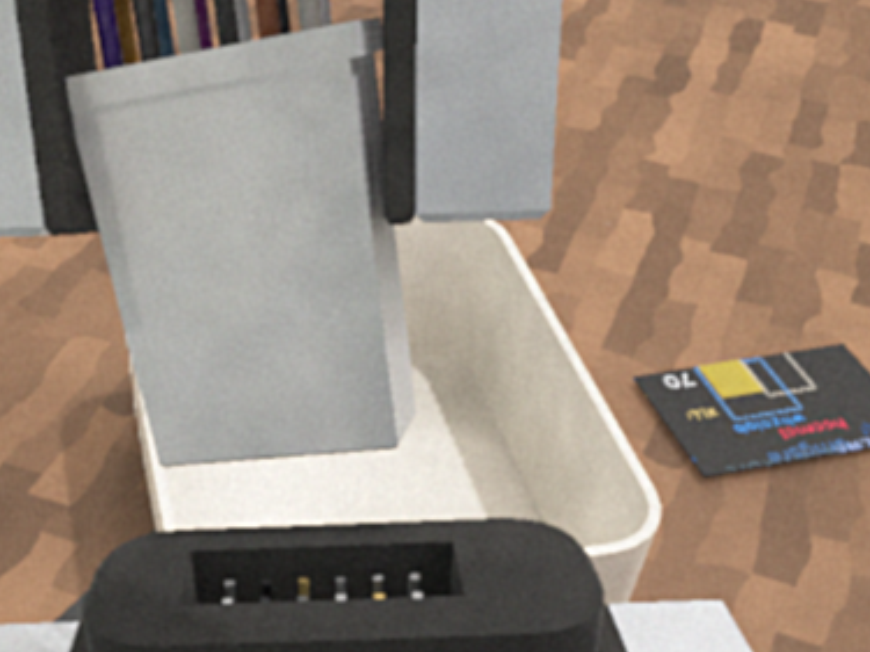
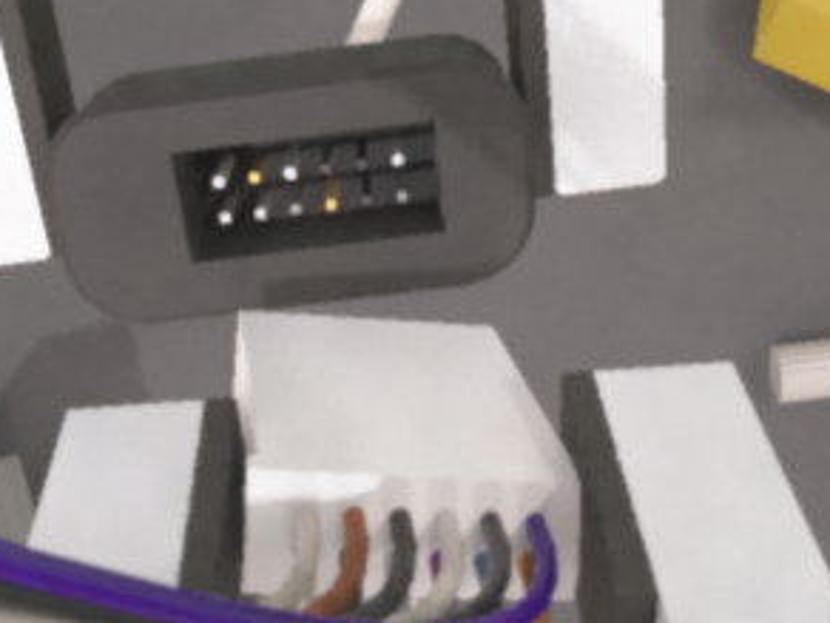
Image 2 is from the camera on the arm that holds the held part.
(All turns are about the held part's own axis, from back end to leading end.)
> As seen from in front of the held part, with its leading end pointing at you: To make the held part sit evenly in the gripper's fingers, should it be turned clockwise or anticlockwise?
clockwise
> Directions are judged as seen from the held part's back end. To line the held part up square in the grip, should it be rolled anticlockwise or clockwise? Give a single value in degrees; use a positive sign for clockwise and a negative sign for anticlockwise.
-10.8
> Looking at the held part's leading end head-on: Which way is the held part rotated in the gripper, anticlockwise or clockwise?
anticlockwise
